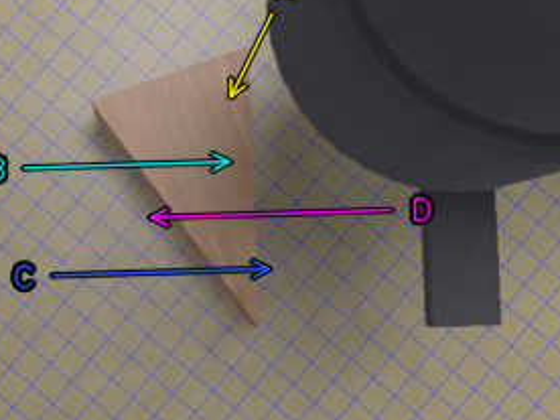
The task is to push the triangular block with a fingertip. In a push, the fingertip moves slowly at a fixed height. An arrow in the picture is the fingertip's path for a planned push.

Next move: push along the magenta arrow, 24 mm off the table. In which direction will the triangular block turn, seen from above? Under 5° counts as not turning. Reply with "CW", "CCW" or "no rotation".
CW
